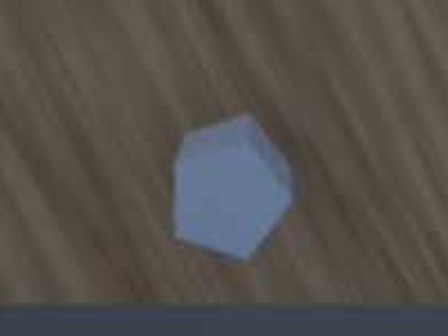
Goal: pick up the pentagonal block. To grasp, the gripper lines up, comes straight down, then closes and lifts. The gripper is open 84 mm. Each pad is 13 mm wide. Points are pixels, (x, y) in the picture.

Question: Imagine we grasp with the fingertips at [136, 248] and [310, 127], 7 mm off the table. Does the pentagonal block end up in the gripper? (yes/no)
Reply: yes
